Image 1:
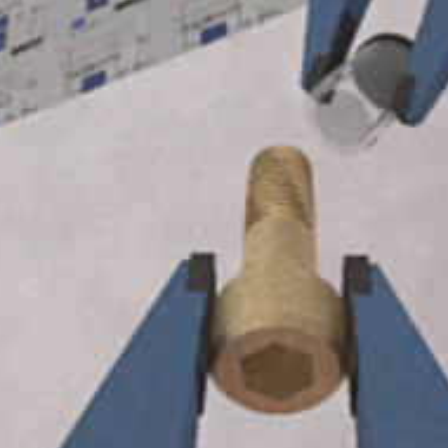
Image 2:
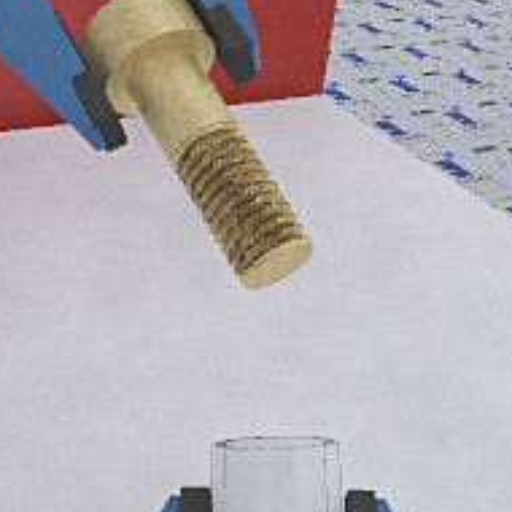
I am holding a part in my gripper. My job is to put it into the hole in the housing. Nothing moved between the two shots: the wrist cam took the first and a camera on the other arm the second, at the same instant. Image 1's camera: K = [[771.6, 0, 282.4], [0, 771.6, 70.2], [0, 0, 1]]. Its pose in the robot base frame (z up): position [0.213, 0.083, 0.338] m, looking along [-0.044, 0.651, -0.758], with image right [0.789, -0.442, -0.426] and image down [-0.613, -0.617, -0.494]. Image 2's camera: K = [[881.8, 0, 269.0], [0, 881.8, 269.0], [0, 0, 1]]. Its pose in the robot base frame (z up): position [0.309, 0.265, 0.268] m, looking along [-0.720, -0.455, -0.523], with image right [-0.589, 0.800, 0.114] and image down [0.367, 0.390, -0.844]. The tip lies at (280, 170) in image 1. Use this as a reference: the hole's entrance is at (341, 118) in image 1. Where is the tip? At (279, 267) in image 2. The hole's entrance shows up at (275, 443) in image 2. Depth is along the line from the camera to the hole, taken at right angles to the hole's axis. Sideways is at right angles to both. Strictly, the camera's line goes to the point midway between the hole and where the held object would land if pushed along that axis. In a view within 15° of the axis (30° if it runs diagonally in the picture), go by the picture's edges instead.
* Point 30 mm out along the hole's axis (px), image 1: (291, 164)
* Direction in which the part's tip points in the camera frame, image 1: [0.01, -0.45, 0.89]
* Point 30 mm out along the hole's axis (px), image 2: (270, 278)
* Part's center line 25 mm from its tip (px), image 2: (216, 163)
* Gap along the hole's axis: 32 mm
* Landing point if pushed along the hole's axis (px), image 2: (284, 443)
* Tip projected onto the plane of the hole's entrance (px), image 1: (335, 119)
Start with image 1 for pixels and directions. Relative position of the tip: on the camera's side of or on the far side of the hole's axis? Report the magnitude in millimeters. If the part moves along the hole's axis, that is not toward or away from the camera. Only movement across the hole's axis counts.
2 mm to the far side
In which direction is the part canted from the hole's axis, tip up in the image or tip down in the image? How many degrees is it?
24 deg up
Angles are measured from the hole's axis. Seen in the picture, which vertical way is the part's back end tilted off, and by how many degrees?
Down, 24°
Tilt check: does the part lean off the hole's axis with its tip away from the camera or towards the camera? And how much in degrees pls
16 deg away
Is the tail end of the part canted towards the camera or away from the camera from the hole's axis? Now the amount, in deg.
16 deg towards
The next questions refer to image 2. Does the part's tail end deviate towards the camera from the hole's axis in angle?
No
